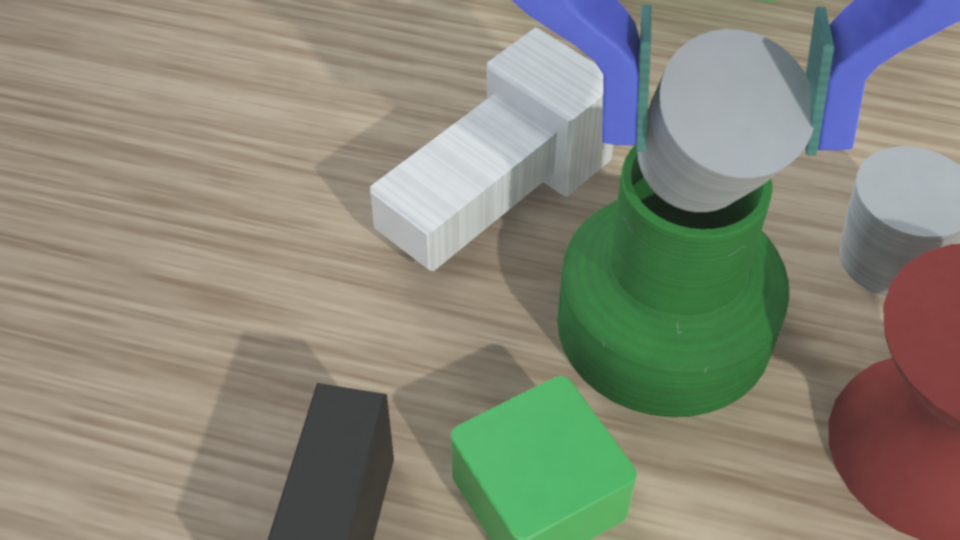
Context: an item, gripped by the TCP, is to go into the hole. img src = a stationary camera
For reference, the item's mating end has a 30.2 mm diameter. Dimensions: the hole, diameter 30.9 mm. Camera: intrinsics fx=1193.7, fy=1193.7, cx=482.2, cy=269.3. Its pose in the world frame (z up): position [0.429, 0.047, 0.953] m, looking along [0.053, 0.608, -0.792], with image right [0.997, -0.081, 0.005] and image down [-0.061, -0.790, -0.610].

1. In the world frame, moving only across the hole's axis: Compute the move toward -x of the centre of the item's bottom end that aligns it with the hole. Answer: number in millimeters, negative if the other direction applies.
-3.0

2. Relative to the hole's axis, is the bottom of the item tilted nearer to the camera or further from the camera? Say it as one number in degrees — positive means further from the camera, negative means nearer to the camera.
20

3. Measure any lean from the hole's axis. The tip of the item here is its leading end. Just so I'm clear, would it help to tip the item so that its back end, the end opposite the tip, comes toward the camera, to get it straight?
No

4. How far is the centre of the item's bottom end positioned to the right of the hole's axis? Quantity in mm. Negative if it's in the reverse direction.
-1.3

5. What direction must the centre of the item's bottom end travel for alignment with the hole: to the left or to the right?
Right

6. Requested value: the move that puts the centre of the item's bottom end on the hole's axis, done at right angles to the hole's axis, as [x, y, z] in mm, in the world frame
[3.0, 4.4, 0.0]

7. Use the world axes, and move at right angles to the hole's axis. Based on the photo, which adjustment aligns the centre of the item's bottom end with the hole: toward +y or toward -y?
+y

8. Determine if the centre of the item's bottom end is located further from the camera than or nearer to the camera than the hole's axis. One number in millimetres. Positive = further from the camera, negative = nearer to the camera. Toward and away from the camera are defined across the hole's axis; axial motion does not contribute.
-5.2

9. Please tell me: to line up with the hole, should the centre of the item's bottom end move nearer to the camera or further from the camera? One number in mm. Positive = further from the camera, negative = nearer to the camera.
5.2

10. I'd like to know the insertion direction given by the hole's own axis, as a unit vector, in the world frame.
[0.00, 0.00, -1.00]

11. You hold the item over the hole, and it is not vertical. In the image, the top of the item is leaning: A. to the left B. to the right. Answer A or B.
B
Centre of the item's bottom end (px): (696, 155)
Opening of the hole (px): (696, 178)
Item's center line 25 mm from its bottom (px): (730, 111)
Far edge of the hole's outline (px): (706, 132)
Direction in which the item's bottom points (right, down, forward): [-0.11, 0.26, 0.96]
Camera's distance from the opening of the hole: 28.5 cm
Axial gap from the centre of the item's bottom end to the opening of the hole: 12.8 mm
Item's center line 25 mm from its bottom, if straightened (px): (713, 72)
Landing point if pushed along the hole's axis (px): (687, 193)
